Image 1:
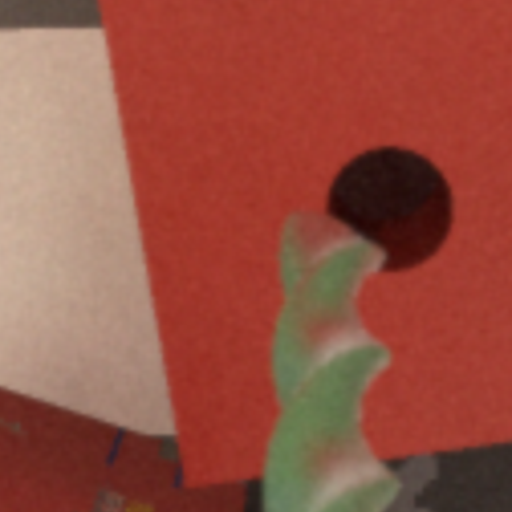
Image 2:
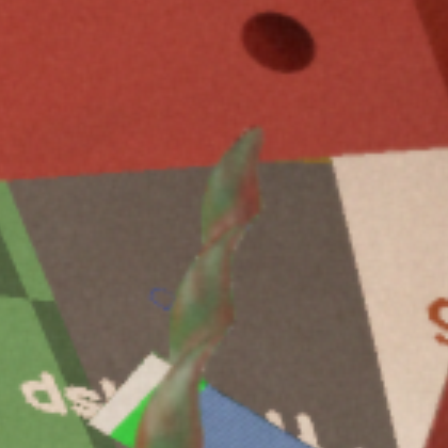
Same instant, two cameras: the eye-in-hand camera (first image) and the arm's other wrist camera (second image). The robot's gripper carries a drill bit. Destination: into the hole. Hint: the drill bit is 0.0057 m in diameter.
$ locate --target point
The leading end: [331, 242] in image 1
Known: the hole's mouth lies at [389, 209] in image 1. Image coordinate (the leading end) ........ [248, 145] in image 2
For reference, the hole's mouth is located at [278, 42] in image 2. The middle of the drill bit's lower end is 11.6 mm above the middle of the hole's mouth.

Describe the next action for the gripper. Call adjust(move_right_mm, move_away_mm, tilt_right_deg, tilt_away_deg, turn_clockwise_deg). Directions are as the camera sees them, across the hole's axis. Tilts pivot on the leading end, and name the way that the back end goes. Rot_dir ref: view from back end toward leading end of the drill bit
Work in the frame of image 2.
adjust(-1.7, -3.0, -7, 5, 0)
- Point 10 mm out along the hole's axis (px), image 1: [394, 239]
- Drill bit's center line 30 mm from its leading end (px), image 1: [331, 476]
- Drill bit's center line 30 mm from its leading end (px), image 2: [185, 380]
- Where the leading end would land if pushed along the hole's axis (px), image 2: [284, 70]
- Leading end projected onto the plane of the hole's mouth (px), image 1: [332, 207]
